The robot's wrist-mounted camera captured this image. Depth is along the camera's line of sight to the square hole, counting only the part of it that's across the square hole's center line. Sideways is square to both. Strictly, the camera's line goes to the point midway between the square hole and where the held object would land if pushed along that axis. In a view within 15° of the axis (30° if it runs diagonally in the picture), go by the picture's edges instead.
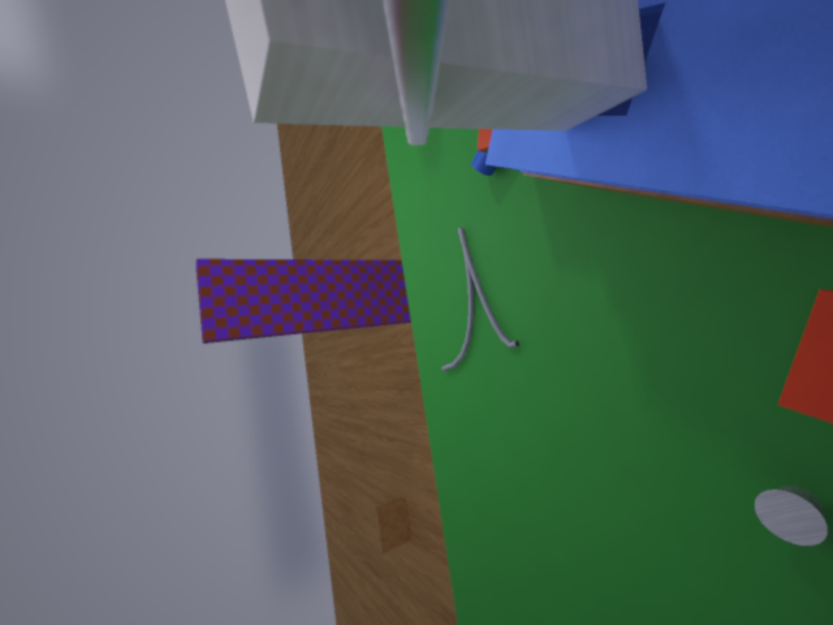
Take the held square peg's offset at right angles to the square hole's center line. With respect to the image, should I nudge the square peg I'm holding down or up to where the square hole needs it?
up
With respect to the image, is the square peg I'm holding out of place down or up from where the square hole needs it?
down
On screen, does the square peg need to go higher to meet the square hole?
Yes
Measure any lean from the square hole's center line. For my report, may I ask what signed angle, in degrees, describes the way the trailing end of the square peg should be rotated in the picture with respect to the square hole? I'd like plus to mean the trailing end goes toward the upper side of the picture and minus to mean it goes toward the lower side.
+8°
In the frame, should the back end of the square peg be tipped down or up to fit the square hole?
up
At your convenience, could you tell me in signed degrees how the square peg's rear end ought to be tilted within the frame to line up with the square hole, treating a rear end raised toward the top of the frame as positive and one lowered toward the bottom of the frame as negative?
+8°
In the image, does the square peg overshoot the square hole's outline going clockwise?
No.
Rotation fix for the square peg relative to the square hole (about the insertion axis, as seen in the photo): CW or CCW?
CW
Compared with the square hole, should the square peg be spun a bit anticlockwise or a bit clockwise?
clockwise
